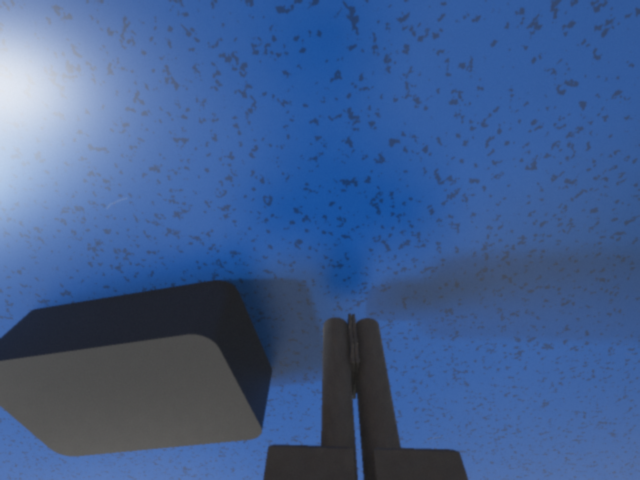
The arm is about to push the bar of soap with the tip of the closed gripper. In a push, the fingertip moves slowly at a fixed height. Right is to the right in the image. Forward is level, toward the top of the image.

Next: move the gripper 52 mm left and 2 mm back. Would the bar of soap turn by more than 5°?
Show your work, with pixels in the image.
The push goes from [350, 331] to [193, 333].
In the image, it goes mostly left.
The center of mass is at [140, 373].
The push's line passes above the center of mass.
Pushing left, above the center of mass, turns it counterclockwise.
Answer: Yes

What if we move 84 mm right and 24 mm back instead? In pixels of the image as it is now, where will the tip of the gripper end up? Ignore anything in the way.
[579, 383]

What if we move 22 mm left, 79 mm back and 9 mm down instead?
[295, 436]

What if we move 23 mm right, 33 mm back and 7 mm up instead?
[410, 415]

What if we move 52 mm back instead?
[344, 424]

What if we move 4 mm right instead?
[361, 332]
